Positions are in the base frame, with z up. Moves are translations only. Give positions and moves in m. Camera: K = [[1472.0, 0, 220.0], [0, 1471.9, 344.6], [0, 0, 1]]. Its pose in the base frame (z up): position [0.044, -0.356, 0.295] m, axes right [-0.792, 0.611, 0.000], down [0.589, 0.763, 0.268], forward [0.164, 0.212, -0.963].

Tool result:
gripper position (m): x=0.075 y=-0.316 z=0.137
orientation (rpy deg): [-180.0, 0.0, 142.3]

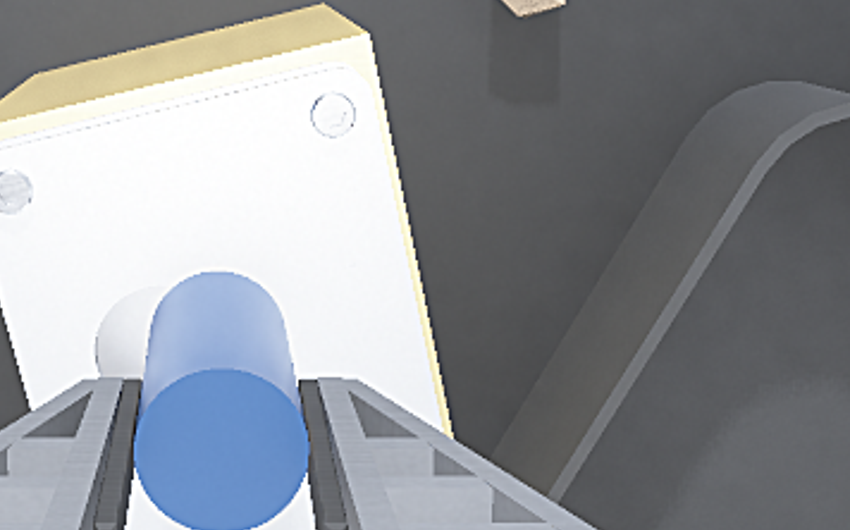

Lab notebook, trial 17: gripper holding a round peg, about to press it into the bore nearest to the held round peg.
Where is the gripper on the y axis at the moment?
-0.316 m
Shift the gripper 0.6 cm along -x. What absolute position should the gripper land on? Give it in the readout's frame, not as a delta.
x=0.069 y=-0.316 z=0.137
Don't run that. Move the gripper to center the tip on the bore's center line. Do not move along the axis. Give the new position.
x=0.084 y=-0.317 z=0.137
